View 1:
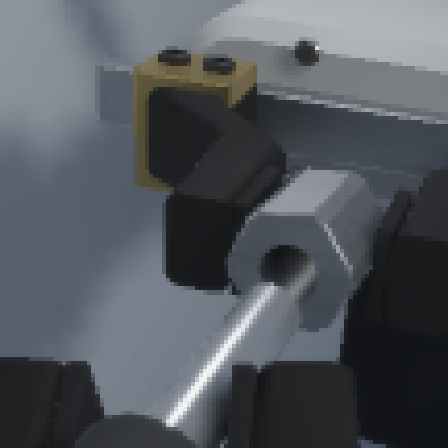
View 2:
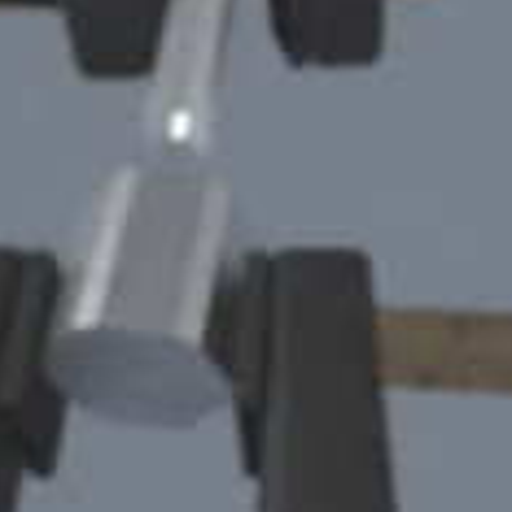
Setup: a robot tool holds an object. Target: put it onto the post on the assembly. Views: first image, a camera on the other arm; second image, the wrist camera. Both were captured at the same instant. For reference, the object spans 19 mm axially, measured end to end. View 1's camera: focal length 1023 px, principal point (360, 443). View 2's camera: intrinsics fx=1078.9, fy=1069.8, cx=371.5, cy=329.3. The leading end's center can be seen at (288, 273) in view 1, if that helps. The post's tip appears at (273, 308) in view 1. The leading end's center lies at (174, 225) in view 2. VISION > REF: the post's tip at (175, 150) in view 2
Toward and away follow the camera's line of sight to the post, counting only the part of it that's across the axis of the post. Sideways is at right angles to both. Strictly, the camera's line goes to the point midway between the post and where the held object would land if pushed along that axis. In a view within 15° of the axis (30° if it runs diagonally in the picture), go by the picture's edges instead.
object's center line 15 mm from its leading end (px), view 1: (323, 234)
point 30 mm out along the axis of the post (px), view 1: (337, 223)
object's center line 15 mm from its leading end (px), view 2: (145, 347)
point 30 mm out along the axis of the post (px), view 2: (129, 389)
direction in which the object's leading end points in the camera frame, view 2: [0.07, -0.81, 0.59]
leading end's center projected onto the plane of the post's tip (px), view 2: (187, 151)
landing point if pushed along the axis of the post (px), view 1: (263, 306)
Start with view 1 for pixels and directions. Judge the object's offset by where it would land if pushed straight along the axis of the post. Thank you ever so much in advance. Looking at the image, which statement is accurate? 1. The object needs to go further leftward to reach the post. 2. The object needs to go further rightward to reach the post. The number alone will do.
2
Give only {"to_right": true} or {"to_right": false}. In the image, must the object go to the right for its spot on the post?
{"to_right": true}
